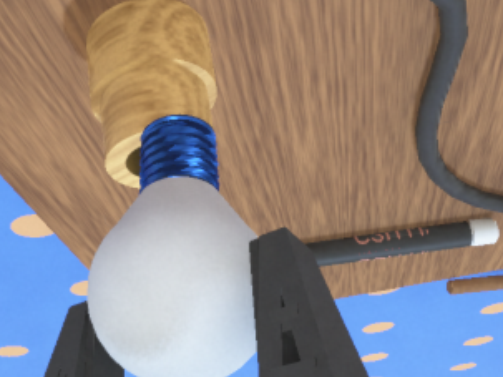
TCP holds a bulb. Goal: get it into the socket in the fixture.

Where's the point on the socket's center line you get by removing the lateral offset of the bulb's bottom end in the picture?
(163,182)
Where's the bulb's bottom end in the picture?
(178,137)
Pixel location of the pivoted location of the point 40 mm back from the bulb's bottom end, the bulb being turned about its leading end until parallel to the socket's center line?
(206,350)
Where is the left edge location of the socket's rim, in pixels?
(125,165)
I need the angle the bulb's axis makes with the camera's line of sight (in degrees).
50 deg
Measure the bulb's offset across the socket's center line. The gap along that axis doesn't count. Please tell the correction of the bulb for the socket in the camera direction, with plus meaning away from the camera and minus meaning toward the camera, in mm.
+15.1 mm
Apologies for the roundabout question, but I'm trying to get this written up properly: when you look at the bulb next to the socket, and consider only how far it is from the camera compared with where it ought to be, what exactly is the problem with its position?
It's too close to the camera
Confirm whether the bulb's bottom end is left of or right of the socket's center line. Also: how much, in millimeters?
right, 3.8 mm
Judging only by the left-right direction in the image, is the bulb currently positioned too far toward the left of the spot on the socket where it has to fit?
No
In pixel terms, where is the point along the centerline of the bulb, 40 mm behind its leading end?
(182,341)
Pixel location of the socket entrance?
(161,160)
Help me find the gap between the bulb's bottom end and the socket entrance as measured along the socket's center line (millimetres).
5.0 mm
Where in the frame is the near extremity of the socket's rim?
(158,141)
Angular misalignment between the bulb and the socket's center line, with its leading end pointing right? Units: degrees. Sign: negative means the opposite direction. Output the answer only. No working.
5
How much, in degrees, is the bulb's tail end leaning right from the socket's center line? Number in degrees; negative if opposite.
-5
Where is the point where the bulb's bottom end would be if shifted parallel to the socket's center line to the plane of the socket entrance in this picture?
(175,115)
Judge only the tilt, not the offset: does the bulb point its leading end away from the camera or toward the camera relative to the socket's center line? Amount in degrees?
away, 7 deg
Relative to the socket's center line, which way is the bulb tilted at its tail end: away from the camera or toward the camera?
toward
